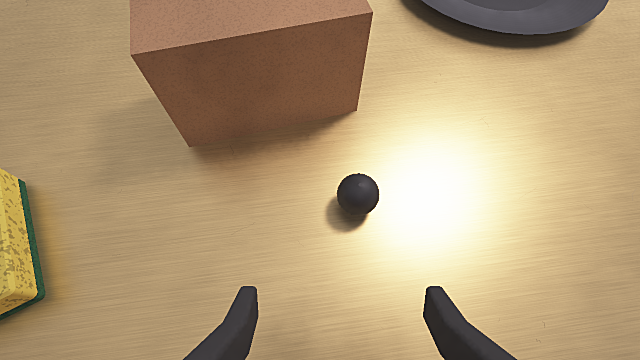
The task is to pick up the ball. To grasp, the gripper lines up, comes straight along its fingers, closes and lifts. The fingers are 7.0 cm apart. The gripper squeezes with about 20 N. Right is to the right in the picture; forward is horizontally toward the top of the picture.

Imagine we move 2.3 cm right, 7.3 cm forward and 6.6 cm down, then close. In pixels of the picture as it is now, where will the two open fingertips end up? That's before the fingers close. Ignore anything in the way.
[314, 205] and [413, 205]

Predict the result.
It's held firmly, and lifts cleanly.
